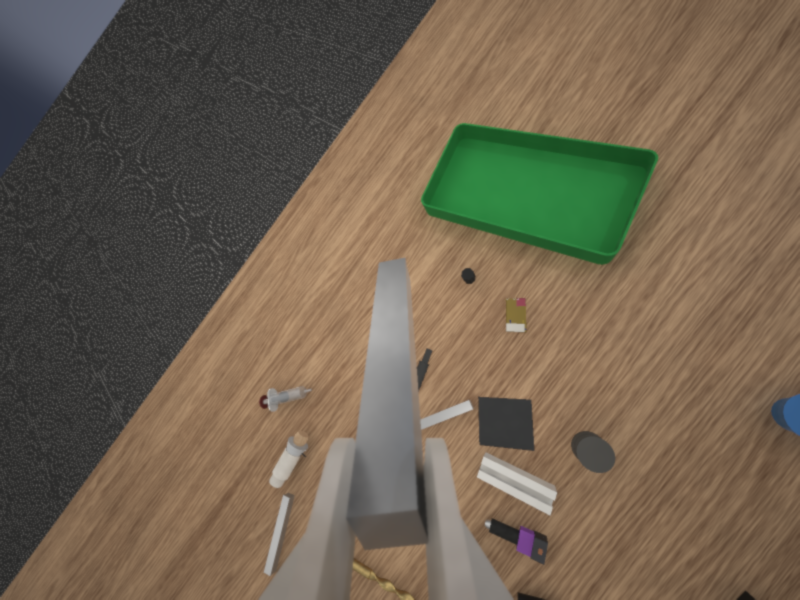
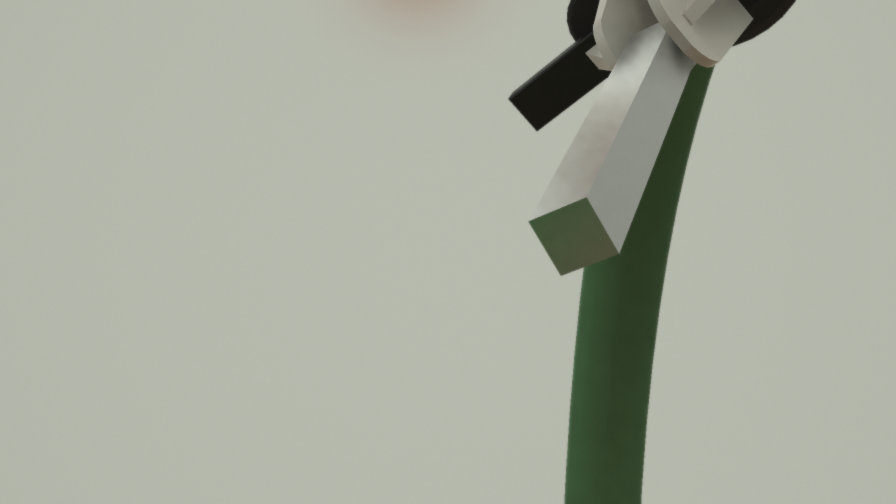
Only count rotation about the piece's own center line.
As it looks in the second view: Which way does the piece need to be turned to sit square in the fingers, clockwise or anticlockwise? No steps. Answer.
Anticlockwise
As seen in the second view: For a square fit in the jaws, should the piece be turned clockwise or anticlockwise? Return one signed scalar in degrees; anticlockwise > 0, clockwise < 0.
12.0
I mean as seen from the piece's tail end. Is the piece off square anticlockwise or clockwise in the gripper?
Anticlockwise
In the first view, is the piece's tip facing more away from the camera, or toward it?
Away
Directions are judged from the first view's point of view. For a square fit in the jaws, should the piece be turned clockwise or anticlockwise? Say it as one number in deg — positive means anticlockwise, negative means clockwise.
-12.0
